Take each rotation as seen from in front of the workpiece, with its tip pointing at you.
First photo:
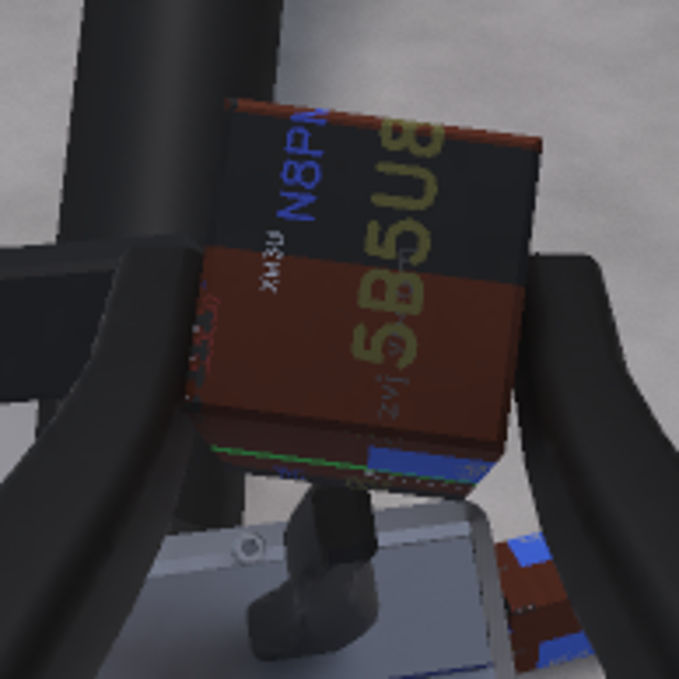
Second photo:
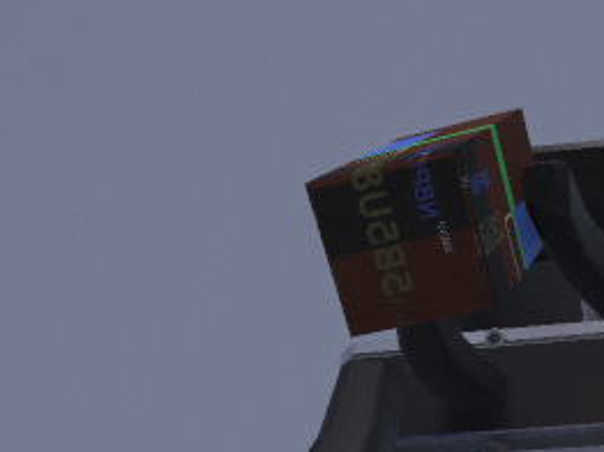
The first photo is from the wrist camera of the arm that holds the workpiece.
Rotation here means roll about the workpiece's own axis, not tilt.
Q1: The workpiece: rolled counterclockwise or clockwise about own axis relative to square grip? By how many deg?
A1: counterclockwise, 6°
